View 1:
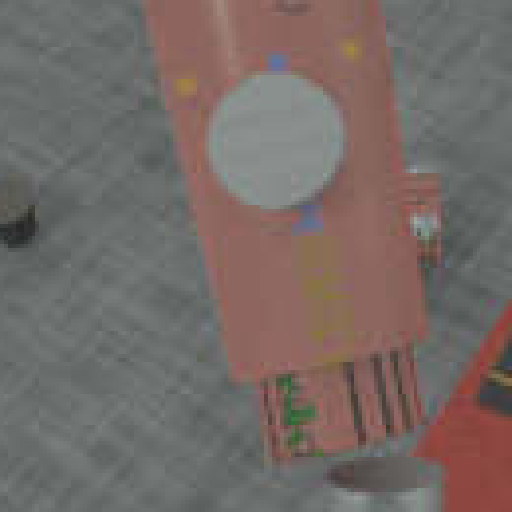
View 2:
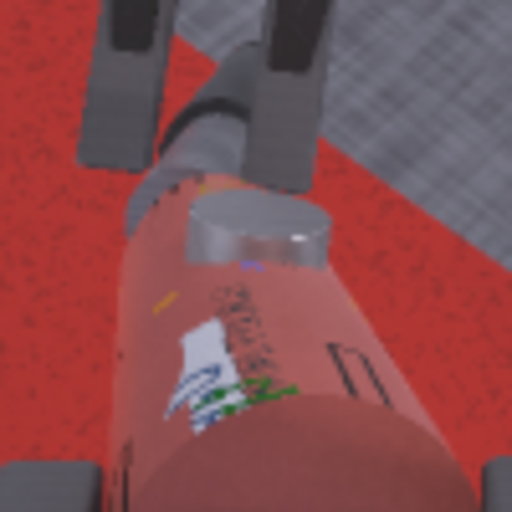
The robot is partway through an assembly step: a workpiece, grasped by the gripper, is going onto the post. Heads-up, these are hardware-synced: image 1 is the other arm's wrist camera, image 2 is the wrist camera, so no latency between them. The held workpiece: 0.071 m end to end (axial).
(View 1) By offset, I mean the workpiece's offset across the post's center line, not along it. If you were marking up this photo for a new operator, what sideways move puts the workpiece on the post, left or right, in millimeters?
Right, 4.0 mm
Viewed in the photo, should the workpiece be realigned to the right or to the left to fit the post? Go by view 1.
Right
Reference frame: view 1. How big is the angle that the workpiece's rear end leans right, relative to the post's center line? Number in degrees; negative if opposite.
-11
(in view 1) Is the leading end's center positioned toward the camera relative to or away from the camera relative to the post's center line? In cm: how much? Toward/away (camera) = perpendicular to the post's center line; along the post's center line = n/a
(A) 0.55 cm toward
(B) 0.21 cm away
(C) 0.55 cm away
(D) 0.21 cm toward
B
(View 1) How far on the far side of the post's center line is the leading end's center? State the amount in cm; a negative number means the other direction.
0.21
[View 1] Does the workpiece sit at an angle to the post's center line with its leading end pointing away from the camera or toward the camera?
toward
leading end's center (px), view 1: (347, 440)
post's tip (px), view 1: (385, 473)
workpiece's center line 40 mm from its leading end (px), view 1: (278, 72)
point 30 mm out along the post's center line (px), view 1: (384, 184)
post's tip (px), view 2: (179, 221)
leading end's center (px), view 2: (210, 247)
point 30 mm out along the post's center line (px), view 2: (146, 278)
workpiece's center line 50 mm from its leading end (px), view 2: (265, 453)
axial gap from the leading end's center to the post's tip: 0.30 cm
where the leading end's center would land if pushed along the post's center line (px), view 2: (213, 242)
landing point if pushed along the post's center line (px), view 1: (347, 469)
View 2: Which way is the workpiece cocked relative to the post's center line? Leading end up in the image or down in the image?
up
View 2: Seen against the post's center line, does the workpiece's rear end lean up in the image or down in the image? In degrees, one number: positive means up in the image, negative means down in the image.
-9
